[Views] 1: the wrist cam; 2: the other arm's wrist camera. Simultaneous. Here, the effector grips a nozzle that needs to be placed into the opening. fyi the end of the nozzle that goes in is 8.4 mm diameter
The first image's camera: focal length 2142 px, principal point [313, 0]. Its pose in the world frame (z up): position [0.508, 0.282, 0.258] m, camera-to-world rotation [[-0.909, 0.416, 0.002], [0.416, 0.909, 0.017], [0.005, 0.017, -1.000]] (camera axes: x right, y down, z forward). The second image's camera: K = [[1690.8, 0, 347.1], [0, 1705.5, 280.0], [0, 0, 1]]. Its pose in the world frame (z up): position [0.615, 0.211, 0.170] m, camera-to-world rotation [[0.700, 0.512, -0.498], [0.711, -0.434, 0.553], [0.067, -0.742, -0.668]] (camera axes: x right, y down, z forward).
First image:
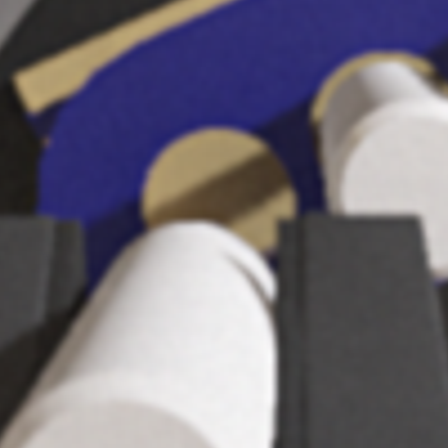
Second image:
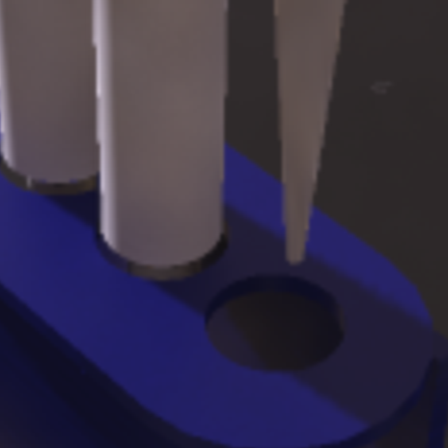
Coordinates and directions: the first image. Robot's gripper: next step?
It's lined up and straight, so push it straight in.

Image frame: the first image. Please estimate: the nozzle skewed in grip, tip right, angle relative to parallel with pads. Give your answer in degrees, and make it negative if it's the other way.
0
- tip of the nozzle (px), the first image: [215, 233]
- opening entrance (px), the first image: [218, 205]
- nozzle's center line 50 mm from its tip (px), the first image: [185, 322]
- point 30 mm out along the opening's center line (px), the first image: [203, 245]
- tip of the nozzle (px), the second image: [294, 257]
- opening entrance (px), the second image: [275, 321]
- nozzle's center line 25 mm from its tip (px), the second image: [307, 46]
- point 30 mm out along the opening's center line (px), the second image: [288, 79]
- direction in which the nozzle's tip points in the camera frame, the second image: [-0.06, 0.74, 0.67]
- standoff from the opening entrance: 8 mm
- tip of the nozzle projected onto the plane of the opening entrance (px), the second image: [291, 318]
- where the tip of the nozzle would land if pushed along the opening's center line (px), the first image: [218, 222]
